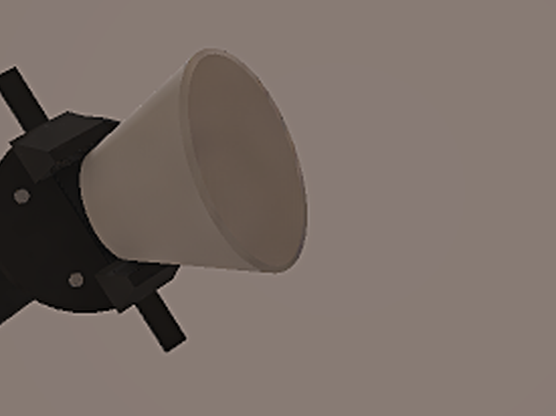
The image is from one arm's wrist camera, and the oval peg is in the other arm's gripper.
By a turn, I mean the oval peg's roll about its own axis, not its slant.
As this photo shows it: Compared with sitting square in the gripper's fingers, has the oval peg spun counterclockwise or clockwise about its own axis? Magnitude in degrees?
Clockwise, 11.4°

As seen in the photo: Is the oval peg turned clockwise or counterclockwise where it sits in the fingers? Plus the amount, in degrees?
Clockwise, 11.4°
